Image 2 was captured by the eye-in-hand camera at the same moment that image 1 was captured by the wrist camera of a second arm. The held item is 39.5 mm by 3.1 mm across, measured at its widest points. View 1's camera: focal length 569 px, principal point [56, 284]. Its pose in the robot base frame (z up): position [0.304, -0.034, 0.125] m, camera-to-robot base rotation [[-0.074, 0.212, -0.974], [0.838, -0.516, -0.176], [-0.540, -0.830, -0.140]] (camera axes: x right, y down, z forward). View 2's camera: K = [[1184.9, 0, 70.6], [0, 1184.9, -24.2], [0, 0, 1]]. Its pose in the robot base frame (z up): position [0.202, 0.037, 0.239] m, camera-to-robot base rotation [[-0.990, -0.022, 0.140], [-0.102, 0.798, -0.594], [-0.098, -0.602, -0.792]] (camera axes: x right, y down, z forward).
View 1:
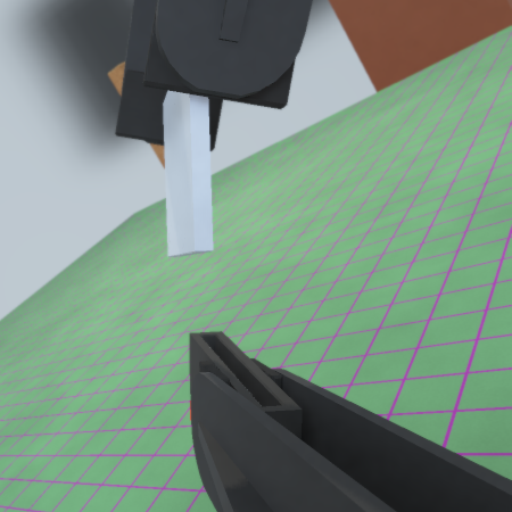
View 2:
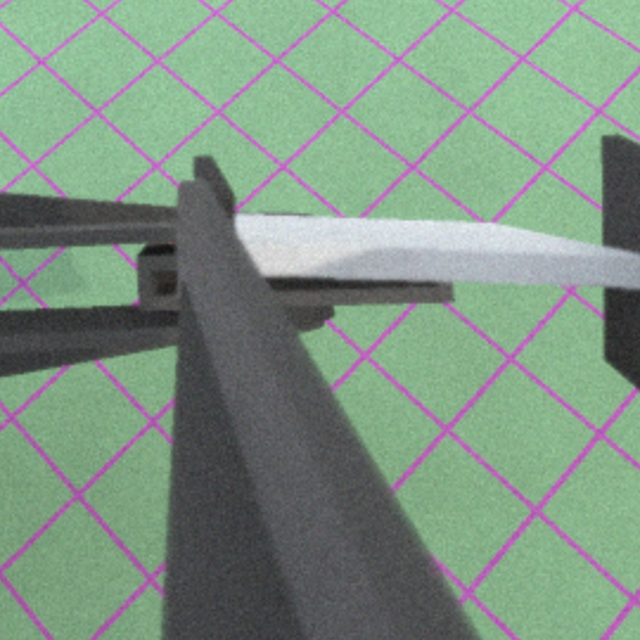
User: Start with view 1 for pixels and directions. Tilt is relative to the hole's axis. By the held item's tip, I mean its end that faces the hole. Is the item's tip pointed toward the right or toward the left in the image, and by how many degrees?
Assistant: Toward the right, 2°
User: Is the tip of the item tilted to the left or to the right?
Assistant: The tip is tilted to the right.
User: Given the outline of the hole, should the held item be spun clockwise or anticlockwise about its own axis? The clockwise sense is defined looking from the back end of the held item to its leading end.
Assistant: anticlockwise
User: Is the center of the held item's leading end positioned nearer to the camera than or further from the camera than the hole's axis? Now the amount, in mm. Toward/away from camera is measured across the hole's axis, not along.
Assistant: 2.6 mm further
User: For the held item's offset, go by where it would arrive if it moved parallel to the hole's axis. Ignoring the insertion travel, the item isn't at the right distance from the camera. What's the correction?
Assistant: Bring it closer to the camera.
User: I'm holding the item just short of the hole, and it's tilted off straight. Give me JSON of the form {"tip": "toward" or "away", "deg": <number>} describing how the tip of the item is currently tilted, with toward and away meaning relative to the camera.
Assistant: {"tip": "toward", "deg": 11}
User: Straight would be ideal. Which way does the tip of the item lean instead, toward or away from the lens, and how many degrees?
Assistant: Toward the lens, 11°
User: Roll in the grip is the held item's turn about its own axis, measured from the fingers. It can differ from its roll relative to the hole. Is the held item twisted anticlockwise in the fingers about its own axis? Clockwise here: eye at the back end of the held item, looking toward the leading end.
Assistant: no
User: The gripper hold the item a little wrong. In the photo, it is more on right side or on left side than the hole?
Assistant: Left side
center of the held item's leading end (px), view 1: [186, 254]
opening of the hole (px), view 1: [235, 364]
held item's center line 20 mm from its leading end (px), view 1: [183, 155]
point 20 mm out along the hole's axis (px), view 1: [236, 266]
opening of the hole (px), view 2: [292, 278]
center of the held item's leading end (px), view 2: [337, 230]
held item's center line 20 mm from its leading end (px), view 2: [387, 246]
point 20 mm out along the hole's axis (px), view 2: [299, 298]
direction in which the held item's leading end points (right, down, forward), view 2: [-0.05, 0.12, 0.99]
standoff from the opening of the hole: 22.0 mm
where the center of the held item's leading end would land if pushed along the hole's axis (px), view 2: [324, 217]
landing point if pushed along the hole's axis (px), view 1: [187, 357]
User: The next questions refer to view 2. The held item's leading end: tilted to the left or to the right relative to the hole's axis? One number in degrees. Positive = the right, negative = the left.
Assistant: -11
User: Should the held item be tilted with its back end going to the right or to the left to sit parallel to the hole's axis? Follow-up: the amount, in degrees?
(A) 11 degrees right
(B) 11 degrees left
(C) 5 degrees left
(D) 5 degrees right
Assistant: B
